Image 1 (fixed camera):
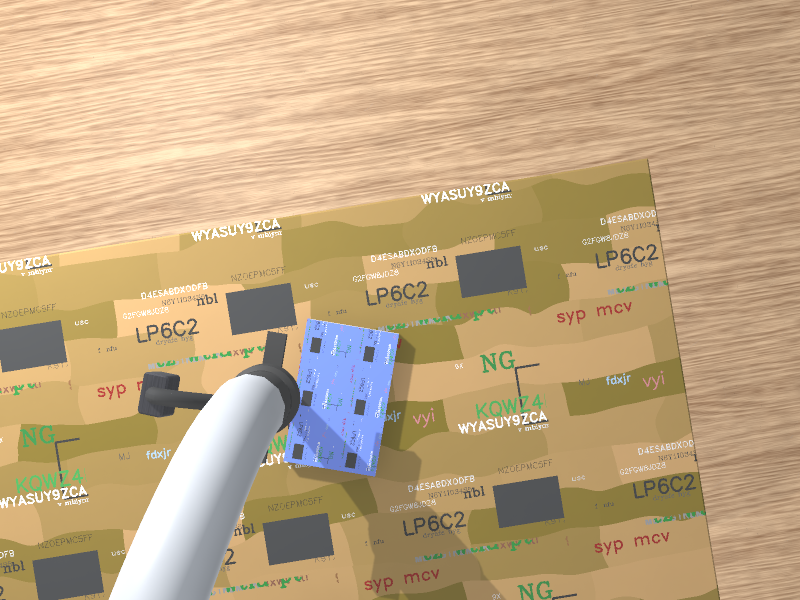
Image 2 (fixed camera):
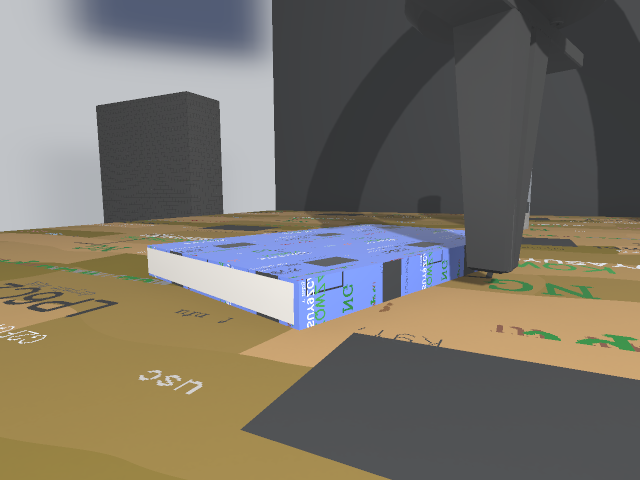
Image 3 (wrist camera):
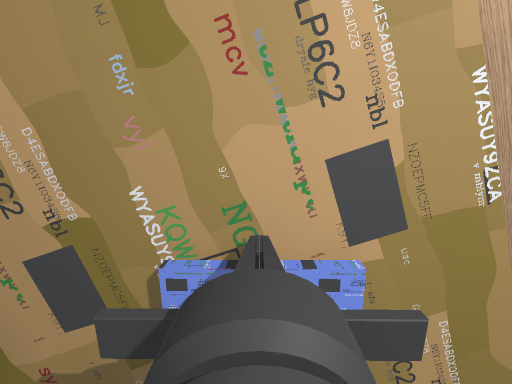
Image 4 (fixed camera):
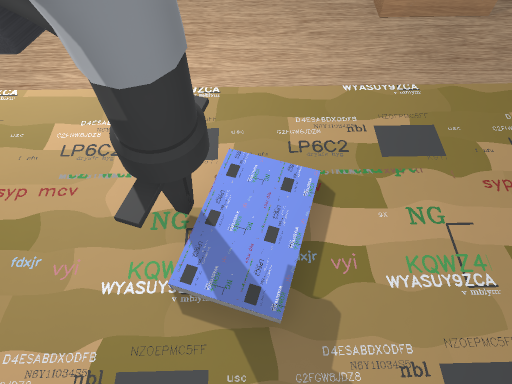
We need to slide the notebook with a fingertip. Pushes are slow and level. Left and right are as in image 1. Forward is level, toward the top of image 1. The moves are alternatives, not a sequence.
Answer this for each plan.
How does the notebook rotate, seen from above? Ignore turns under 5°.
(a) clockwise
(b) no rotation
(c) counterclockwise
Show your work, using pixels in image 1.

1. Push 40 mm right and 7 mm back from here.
Center of mass: [341, 396]
Path: [279, 388] to [317, 394]
Looking along the push, its line passes 2 mm right of the center of mass.
That leaves almost no lever to turn it.
Answer: b

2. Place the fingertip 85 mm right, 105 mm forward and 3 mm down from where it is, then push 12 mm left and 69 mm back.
Center of mass: [341, 396]
Path: [359, 289] to [348, 354]
The line of the push goes through the center of mass.
That leaves almost no lever to turn it.
Answer: b

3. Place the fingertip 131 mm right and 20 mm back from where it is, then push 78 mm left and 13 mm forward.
Center of mass: [341, 396]
Path: [403, 407] to [329, 394]
The line of the push goes through the center of mass.
That leaves almost no lever to turn it.
Answer: b

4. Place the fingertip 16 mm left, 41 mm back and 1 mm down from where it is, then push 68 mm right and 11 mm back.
Center of mass: [341, 396]
Path: [264, 426] to [328, 437]
Looking along the push, its line passes 44 mm right of the center of mass.
Pushing on the right turns it counterclockwise.
Answer: c

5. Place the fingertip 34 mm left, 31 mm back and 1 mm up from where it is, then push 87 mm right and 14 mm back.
Center of mass: [341, 396]
Path: [247, 417] to [329, 431]
Looking along the push, its line passes 38 mm right of the center of mass.
Pushing on the right turns it counterclockwise.
Answer: c
